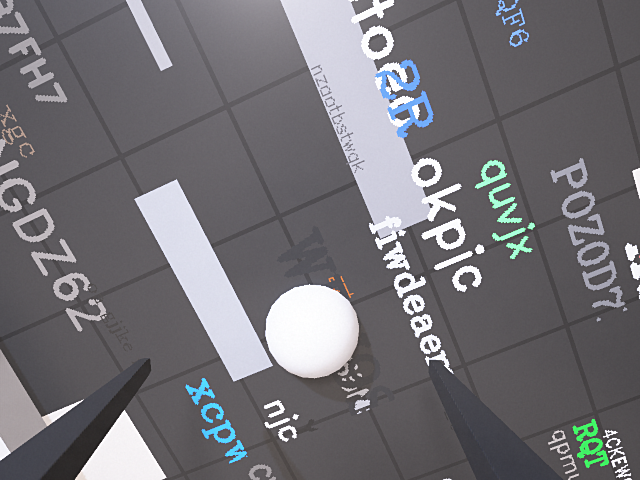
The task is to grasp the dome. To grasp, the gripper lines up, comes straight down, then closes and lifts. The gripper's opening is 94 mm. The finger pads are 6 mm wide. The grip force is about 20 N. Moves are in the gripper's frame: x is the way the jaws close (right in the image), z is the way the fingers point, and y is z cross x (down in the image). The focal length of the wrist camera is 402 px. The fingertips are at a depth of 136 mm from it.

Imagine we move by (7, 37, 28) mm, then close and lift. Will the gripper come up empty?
Yes.

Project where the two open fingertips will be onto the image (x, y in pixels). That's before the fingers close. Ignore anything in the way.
(200, 407) and (420, 408)

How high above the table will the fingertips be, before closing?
10 mm

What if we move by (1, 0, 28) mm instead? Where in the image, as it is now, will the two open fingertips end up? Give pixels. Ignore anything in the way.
(180, 328) and (411, 328)

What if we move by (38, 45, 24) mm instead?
(272, 433) and (496, 433)

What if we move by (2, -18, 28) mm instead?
(180, 287) and (416, 288)

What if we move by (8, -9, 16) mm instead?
(186, 321) and (439, 322)

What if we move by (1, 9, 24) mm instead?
(179, 352) and (413, 353)
